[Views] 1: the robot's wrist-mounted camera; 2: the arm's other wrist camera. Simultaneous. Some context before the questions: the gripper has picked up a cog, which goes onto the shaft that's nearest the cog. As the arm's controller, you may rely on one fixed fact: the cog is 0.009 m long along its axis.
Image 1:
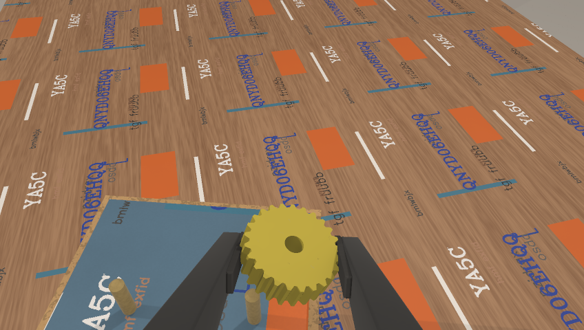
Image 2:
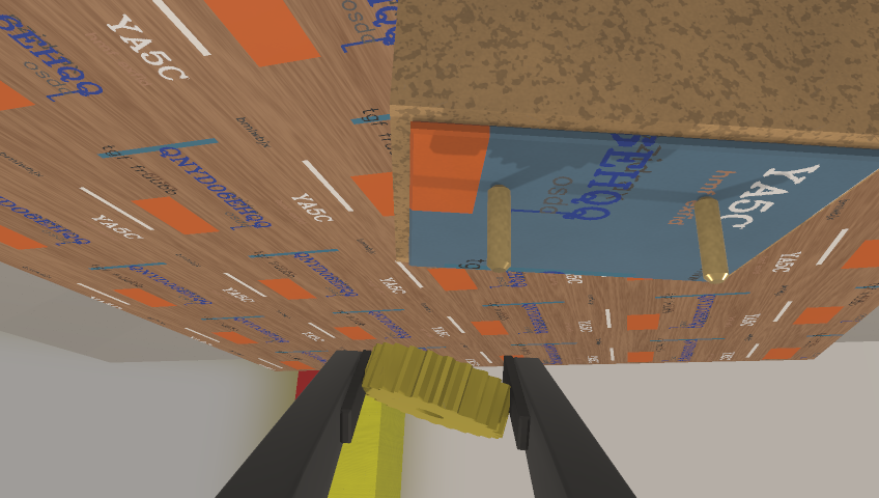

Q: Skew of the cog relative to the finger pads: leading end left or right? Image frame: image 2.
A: Right
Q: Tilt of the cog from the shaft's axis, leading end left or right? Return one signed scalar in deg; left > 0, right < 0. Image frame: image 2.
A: -16
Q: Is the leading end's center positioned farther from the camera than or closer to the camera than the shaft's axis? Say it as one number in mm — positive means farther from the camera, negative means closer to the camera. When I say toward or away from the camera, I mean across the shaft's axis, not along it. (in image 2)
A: -0.5
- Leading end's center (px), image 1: (285, 259)
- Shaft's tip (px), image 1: (252, 293)
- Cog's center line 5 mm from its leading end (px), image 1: (290, 251)
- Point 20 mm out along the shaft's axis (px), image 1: (249, 262)
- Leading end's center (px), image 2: (443, 371)
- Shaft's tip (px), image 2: (499, 270)
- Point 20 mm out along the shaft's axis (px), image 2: (498, 361)
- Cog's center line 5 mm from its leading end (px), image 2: (435, 394)
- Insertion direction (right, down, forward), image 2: [0.04, -0.93, 0.38]
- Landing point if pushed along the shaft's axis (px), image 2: (447, 268)
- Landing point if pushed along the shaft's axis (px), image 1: (284, 294)
